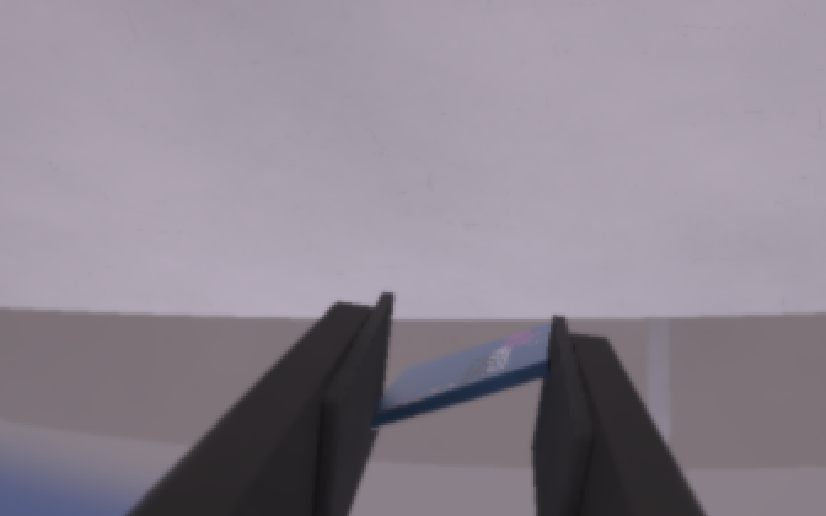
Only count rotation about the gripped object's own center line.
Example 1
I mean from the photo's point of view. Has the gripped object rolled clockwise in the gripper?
no
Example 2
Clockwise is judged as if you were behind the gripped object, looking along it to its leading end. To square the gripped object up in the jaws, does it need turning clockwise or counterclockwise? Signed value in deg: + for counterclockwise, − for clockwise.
-26.4
